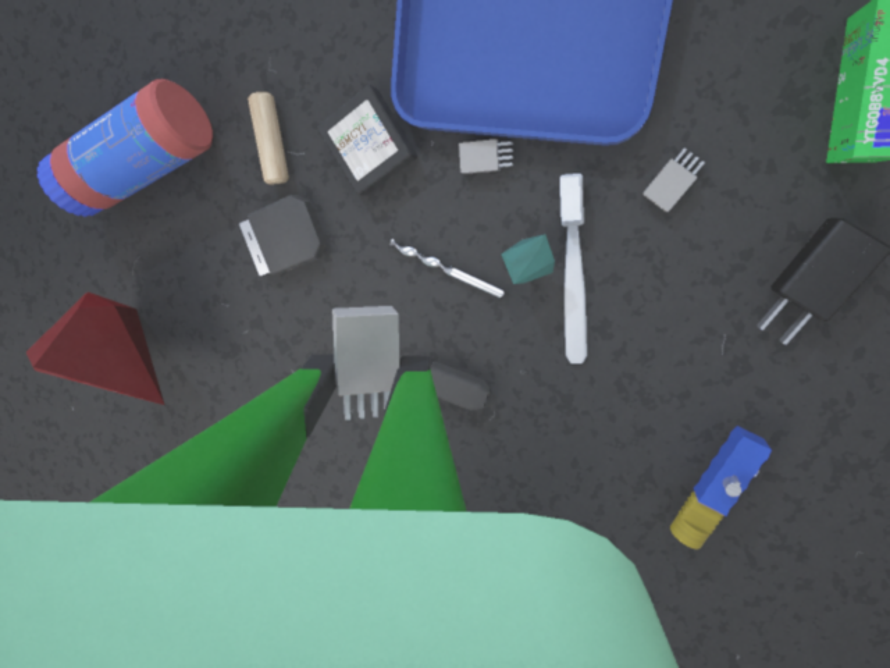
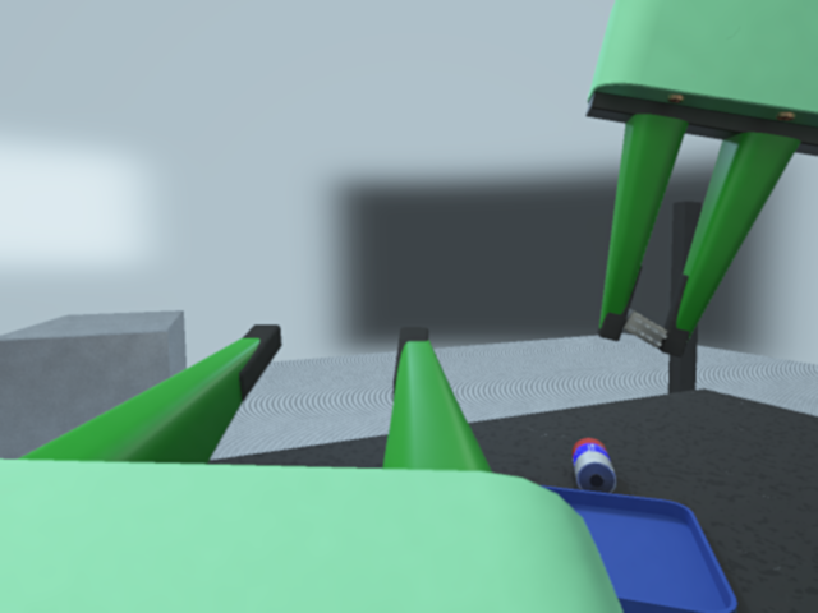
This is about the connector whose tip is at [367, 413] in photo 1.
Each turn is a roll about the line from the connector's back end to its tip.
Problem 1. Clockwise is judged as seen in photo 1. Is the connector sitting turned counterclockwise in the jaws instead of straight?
yes
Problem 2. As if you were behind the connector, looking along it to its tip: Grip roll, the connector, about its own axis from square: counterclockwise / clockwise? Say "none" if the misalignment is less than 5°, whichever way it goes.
counterclockwise
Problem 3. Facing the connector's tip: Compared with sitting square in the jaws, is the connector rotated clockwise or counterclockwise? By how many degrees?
clockwise, 18°
